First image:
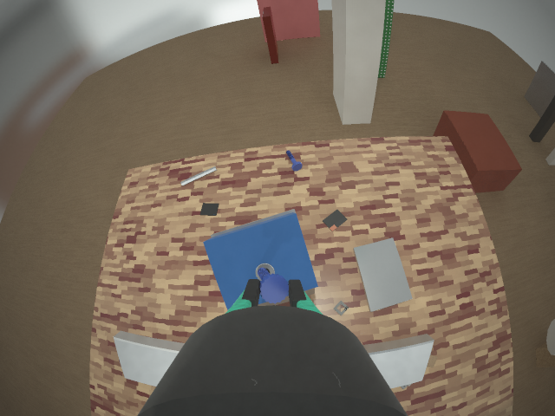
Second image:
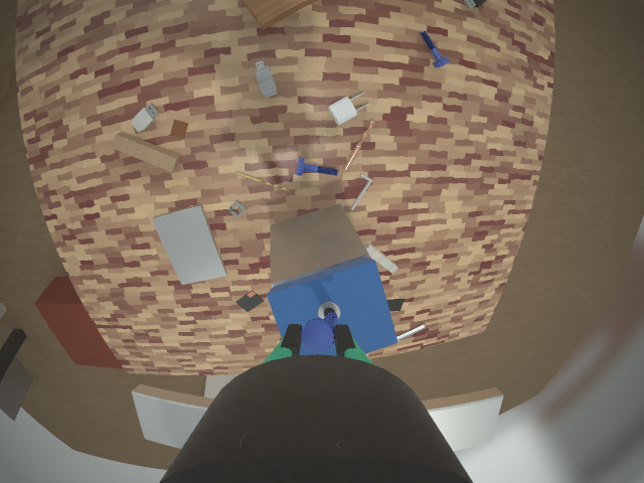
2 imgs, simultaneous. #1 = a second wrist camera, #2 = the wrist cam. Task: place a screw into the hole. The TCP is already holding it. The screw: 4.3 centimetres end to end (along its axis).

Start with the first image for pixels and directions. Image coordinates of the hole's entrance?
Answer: (265, 272)
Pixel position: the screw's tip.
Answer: (262, 272)
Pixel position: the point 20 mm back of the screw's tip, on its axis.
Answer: (267, 279)
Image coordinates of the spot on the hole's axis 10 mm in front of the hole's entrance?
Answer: (264, 276)
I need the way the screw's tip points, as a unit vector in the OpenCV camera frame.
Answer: [-0.25, -0.02, 0.97]
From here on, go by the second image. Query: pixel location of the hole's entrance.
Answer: (329, 313)
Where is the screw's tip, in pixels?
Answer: (332, 317)
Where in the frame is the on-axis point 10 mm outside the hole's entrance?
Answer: (329, 317)
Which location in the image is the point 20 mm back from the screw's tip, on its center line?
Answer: (326, 325)
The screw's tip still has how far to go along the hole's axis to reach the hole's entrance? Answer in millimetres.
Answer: Hard to tell at this size: roughly 0 to 17 mm. A closer look would help.
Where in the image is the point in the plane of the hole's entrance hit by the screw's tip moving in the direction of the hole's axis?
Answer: (332, 315)
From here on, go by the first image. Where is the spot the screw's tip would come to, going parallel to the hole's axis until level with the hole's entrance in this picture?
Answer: (262, 270)
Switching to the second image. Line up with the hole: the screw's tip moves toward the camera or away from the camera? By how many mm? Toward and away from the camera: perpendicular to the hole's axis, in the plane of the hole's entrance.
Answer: 2 mm toward
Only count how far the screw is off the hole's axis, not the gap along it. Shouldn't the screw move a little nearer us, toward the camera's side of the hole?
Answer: Yes
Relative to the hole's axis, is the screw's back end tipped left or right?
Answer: Left
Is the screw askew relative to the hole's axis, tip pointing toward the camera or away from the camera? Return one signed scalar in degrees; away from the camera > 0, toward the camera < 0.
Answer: 2.9
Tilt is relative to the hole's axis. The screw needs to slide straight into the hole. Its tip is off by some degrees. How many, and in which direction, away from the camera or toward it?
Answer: 2.9 degrees, away from the camera.
